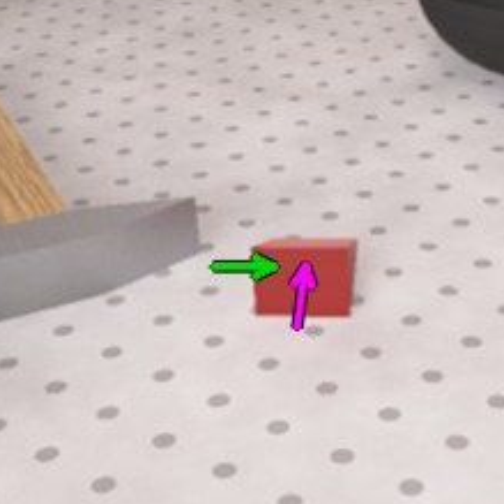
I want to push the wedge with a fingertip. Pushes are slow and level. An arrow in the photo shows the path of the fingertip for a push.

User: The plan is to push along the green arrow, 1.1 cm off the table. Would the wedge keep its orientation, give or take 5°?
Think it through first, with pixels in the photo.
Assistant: The push goes from [214, 266] to [273, 266].
In the photo, it goes mostly right.
The center of mass is at [306, 266].
The push's line passes through the center of mass.
Pushing right, through the center of mass, slides it with almost no turn.
Answer: Yes.
